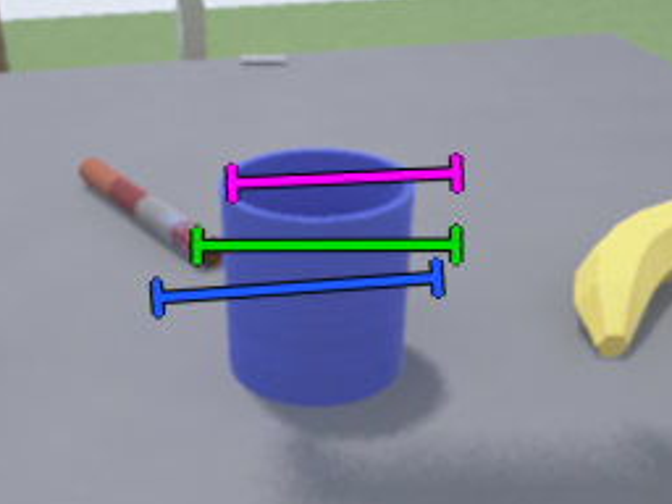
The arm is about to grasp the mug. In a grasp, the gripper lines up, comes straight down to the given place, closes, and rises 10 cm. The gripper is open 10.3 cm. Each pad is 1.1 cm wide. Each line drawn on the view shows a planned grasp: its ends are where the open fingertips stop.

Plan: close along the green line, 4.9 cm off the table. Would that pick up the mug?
Yes
